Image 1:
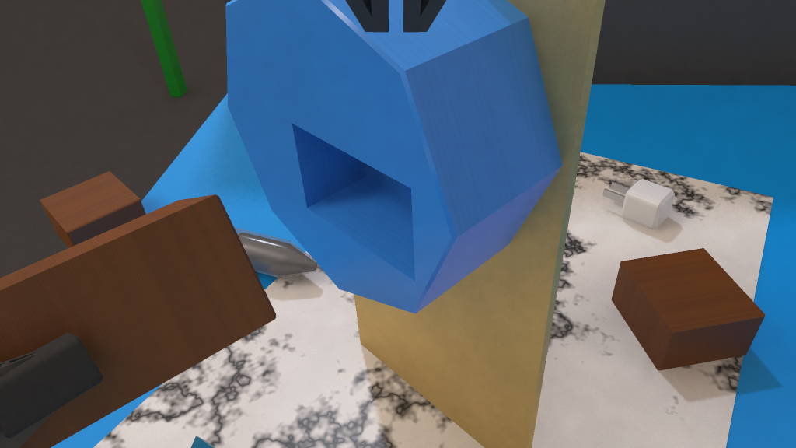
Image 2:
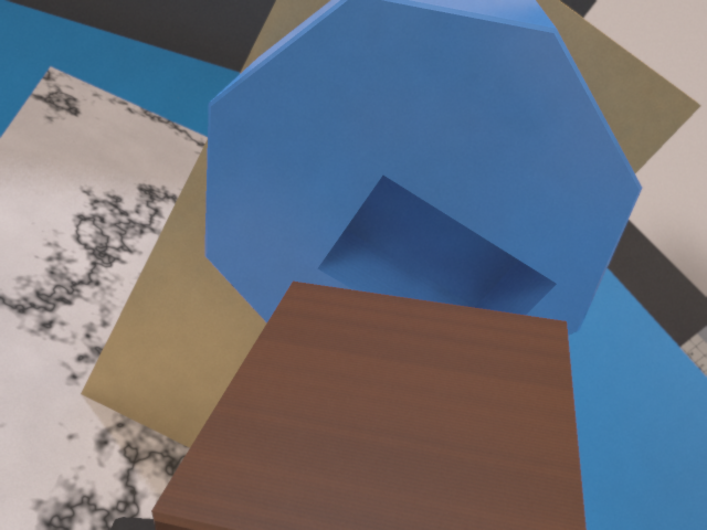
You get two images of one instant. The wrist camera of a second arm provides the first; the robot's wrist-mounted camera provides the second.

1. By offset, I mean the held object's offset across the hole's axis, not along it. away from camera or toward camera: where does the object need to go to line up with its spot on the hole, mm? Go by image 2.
away from camera, 5 mm

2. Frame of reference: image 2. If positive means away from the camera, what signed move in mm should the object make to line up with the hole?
+5 mm

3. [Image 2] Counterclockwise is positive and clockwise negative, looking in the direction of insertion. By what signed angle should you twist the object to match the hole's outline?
-30°

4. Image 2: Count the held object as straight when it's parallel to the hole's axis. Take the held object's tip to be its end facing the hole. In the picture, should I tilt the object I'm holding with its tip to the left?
Yes

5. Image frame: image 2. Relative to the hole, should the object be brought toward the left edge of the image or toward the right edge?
It should be brought toward the right edge.

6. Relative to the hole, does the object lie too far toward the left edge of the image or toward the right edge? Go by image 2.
It lies too far toward the left edge.

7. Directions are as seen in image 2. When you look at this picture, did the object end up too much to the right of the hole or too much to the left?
left
